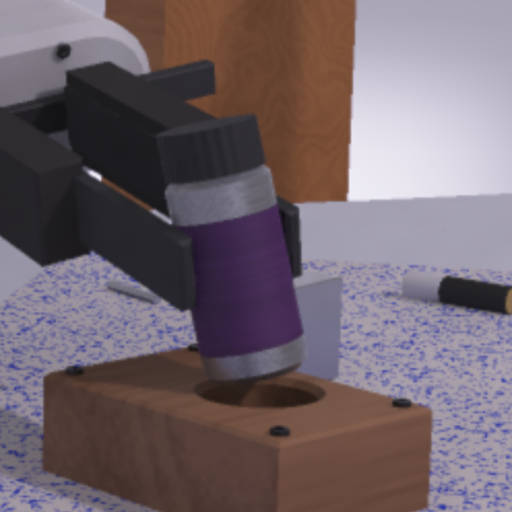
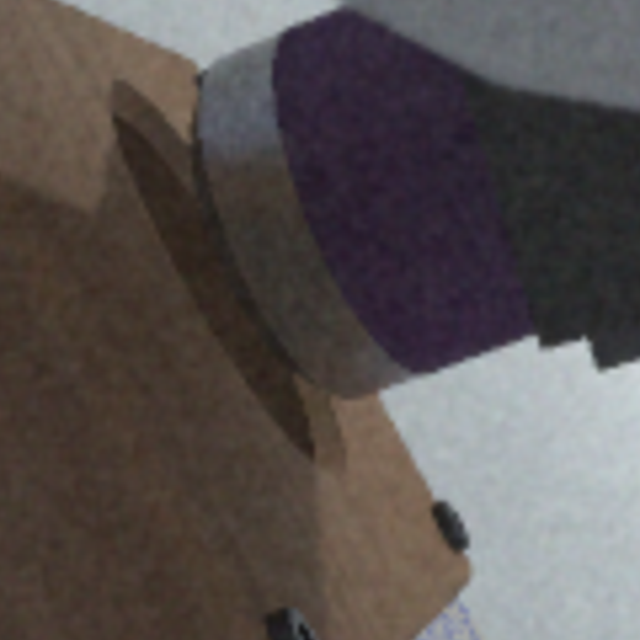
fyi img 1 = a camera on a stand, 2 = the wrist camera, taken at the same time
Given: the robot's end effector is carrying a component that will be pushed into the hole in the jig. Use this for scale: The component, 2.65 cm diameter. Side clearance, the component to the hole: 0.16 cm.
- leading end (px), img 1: (257, 372)
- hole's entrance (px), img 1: (259, 391)
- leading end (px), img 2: (270, 238)
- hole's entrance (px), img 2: (232, 279)
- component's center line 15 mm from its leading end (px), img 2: (454, 166)
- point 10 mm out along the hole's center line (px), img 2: (349, 215)
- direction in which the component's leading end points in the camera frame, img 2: [-0.92, 0.31, 0.25]
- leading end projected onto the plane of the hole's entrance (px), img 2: (219, 266)
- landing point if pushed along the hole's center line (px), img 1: (257, 389)
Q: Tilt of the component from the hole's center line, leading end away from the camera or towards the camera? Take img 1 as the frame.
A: towards
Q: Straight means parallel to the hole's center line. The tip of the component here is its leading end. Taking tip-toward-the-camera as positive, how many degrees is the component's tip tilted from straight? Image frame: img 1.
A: 2 degrees
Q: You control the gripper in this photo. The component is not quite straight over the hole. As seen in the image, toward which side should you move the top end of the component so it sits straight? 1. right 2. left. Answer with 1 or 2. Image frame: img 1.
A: 1
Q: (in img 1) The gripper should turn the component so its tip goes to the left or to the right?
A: So the tip goes to the left.
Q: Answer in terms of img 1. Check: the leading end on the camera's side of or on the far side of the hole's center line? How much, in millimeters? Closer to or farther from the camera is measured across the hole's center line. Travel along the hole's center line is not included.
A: far side, 2.2 mm
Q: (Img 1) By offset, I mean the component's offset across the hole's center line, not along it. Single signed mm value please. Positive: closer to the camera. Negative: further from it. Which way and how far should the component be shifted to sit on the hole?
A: 2.2
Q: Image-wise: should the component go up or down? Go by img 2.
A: Down
